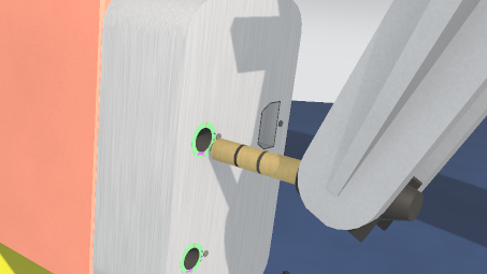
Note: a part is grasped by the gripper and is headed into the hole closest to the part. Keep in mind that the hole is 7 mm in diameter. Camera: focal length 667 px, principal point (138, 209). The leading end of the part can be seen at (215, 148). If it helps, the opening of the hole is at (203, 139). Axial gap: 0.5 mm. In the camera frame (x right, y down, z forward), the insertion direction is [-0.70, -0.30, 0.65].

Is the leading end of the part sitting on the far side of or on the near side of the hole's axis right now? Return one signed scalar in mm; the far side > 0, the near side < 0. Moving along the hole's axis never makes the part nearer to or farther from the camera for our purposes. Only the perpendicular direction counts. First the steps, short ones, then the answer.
Tip at (215, 148), hole at (203, 139)
Gap along the axis ≈ 0.5 mm
Pushed straight in, it lands at (214, 148)
Its miss has a component of 12.5 px to the far side
Scale that way ≈ 2.15 px/mm
Offset = 12.5 / 2.15 = 5.8 mm
Answer: +5.8
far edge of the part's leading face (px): (220, 149)
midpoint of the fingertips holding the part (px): (339, 207)
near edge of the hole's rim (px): (196, 137)
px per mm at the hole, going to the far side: 2.2
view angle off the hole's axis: 53 deg
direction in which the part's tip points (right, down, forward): [-0.70, -0.29, 0.66]
